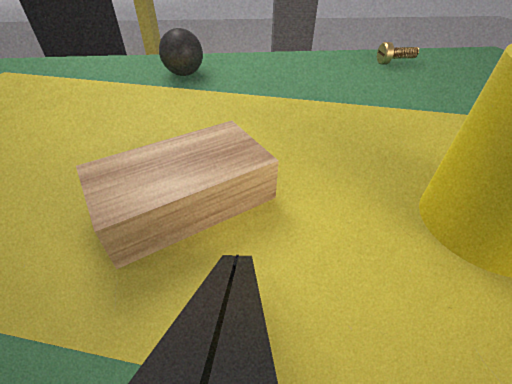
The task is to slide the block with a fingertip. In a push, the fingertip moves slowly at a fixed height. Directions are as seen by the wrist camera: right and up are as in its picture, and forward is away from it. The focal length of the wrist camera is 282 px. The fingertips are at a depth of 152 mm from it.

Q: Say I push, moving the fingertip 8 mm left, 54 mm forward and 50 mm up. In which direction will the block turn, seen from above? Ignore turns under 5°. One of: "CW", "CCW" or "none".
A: CCW
